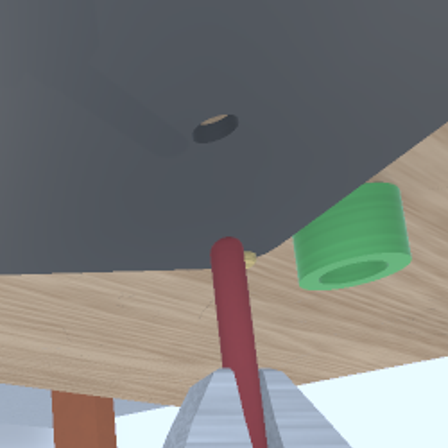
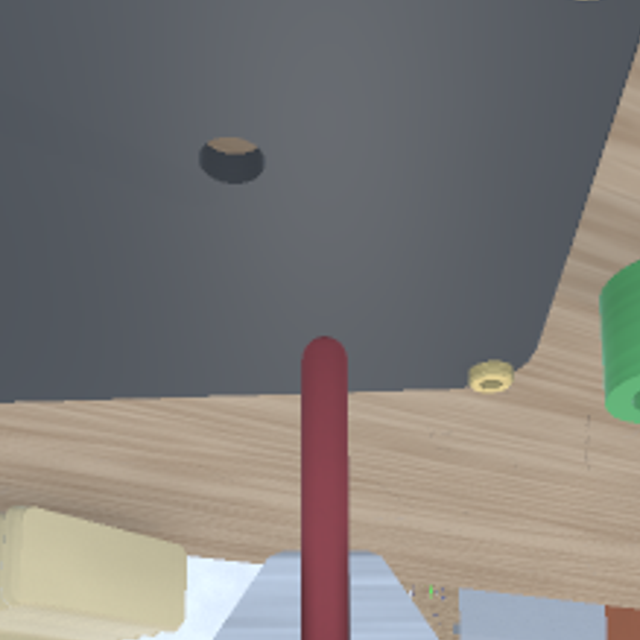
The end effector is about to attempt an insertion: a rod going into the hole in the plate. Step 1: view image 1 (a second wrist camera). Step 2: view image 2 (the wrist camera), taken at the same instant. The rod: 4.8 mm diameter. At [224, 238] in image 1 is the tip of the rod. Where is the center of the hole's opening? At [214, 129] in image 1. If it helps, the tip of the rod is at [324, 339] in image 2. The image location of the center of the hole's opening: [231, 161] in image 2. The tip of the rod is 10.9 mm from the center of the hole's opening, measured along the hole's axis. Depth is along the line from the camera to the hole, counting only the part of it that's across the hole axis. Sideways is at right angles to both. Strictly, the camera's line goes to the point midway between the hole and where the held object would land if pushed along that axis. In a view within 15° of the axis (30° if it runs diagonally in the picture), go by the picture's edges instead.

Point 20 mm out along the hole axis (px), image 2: [228, 363]
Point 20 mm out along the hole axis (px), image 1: [229, 253]
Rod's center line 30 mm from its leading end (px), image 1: [245, 410]
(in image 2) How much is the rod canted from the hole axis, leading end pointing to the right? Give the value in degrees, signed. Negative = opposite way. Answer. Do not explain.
0
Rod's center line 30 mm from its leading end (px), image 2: [325, 620]
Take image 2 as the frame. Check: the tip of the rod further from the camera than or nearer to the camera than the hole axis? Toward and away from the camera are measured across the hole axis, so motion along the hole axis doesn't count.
Further
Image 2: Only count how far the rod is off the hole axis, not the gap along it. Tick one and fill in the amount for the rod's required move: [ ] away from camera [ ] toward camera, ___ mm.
Toward camera, 12 mm
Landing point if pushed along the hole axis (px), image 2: [324, 244]
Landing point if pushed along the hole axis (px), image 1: [218, 180]
